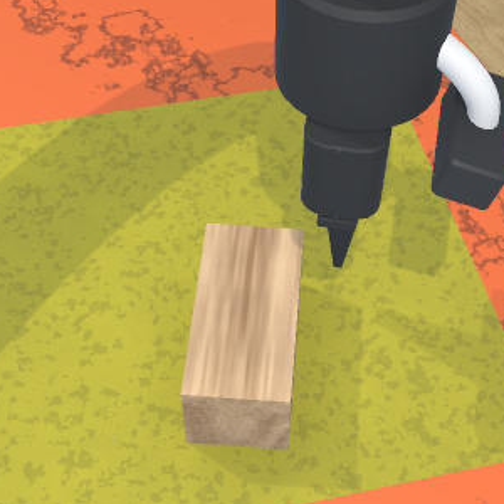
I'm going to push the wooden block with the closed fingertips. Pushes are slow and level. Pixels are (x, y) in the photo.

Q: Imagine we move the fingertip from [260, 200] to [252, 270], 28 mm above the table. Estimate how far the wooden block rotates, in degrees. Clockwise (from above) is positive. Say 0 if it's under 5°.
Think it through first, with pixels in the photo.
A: In the photo, it goes mostly down.
The center of mass is at [246, 333].
The push's line passes through the center of mass.
Pushing down, through the center of mass, slides it with almost no turn.
Answer: 0
